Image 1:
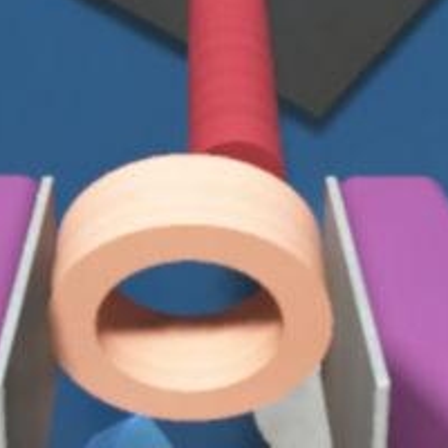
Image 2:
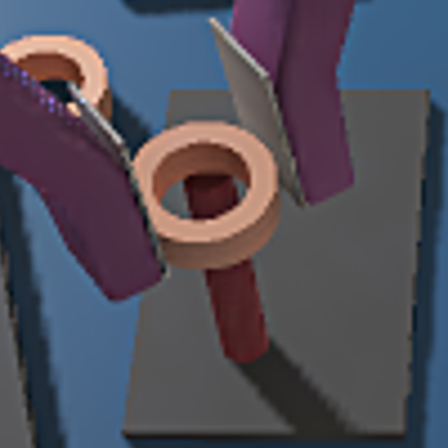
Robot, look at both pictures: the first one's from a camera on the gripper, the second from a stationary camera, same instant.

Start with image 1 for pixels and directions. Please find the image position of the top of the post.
[236, 179]
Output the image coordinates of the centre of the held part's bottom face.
[189, 254]
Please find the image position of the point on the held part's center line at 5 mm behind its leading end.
[189, 297]
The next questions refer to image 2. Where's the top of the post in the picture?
[206, 169]
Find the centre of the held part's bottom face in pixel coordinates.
[207, 210]
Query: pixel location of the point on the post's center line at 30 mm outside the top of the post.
[180, 53]
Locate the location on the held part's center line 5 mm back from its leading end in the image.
[203, 193]
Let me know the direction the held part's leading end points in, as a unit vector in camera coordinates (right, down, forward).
[-0.06, 0.55, 0.83]
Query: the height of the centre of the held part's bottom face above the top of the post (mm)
0.6
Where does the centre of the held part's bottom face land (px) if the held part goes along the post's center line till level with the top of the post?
[207, 212]
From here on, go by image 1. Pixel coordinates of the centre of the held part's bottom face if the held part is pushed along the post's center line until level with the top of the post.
[189, 249]
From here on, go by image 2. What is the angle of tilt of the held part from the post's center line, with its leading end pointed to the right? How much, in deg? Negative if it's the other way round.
-1
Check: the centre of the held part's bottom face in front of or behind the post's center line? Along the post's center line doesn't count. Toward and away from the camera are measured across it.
In front
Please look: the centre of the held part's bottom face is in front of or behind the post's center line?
In front
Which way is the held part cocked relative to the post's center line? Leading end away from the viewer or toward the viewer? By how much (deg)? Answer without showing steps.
2 degrees away
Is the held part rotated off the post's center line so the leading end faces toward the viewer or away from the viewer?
Away
